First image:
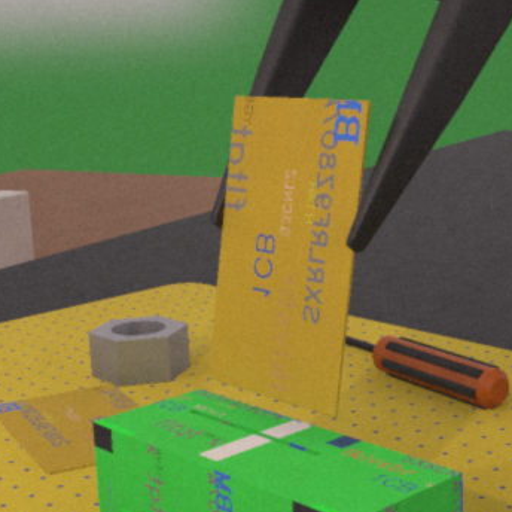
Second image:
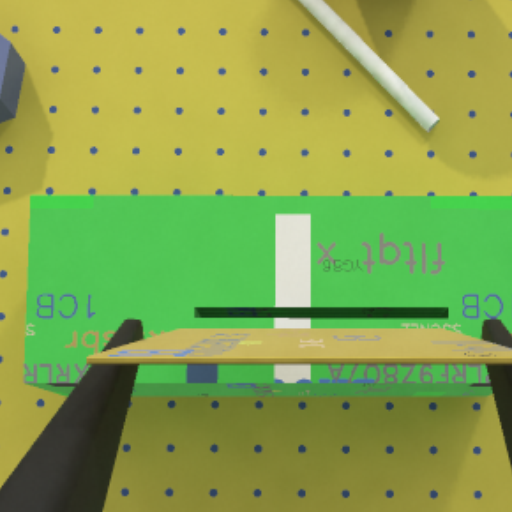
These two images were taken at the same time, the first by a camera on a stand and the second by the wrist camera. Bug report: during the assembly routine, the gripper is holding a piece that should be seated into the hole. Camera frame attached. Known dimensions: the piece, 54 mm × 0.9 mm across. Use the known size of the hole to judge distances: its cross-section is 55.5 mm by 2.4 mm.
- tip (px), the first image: (268, 396)
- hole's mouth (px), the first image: (251, 431)
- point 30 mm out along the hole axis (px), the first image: (246, 331)
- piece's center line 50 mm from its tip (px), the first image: (286, 224)
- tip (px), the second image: (311, 330)
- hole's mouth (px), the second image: (321, 312)
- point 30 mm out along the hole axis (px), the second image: (324, 286)
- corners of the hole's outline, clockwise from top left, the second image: (194, 307), (448, 307), (448, 318), (194, 318)
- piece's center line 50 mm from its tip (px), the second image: (312, 343)
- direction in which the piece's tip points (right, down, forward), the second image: [0.00, -0.06, 1.00]
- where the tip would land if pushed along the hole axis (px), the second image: (311, 336)
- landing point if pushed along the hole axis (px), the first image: (270, 428)
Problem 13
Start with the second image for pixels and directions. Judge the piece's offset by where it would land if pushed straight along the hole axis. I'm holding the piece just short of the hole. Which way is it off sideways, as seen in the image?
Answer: Left.
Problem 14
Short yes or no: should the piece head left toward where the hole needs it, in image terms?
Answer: No
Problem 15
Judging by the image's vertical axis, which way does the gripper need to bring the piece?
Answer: Up
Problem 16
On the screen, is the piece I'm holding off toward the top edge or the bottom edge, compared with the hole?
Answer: bottom
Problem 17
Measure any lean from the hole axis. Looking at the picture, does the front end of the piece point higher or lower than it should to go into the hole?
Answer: higher
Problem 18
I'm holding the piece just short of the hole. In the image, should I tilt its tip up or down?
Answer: Down
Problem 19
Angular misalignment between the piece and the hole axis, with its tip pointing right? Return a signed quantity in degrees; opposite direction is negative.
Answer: 0
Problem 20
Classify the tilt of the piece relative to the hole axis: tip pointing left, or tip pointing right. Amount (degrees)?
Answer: 0 degrees
